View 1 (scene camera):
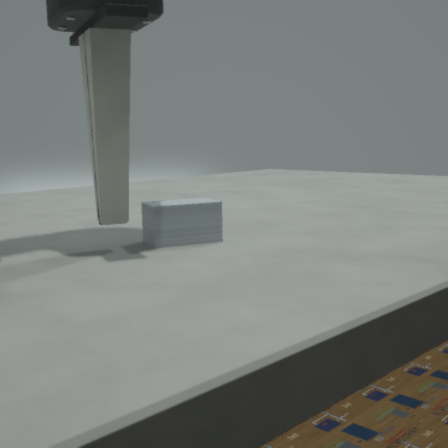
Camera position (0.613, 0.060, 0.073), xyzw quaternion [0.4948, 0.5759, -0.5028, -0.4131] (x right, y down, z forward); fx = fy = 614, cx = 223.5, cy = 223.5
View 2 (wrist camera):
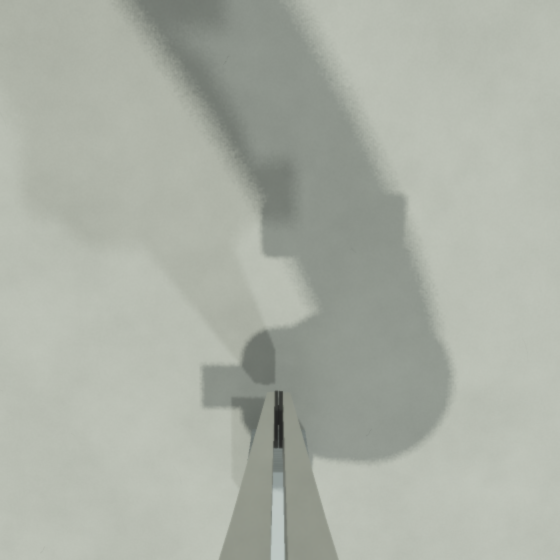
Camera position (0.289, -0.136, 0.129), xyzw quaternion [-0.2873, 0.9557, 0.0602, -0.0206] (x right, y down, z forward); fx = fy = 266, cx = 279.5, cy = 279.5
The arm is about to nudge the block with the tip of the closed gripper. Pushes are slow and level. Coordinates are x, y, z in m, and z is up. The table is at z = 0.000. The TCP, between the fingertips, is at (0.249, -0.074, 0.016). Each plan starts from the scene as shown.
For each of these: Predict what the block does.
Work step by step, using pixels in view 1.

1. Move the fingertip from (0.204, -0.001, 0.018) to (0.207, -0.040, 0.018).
Center of mass: (181, 221)
Path: (239, 209) to (182, 210)
Looking along the push, its line passes 0.017 m right of the center of mass.
Pushing on the right turns it counterclockwise.
Answer: It slides, and turns counterclockwise by about 30° (seen from above).

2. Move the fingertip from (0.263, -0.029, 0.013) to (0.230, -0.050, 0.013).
Center of mass: (181, 221)
Path: (177, 232) to (158, 224)
Looking along the push, its line passes 0.015 m left of the center of mass.
Pushing on the left turns it clockwise.
Answer: It slides, and turns clockwise by about 35° (seen from above).

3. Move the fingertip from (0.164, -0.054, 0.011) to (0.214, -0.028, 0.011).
Center of mass: (181, 221)
Path: (177, 212) to (197, 222)
Looking along the push, its line passes 0.012 m left of the center of mass.
Pushing on the left turns it clockwise.
Answer: It slides, and turns clockwise by about 15° (seen from above).

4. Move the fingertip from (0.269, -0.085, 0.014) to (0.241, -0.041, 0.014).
Center of mass: (181, 221)
Path: (85, 231) to (168, 224)
Looking along the push, its line passes 0.011 m right of the center of mass.
Pushing on the right turns it counterclockwise.
Answer: It slides, and turns counterclockwise by about 10° (seen from above).

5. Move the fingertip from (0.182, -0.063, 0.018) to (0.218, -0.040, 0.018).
Center of mass: (181, 221)
Path: (159, 206) to (177, 213)
The line of the push goes through the center of mass.
That leaves almost no lever to turn it.
Answer: It slides along with almost no turn.

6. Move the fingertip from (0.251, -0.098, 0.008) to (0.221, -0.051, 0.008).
Center of mass: (181, 221)
Path: (76, 235) to (161, 228)
Looking along the push, its line passes 0.010 m left of the center of mass.
Pushing on the left turns it clockwise.
Answer: It slides, and turns clockwise by about 10° (seen from above).
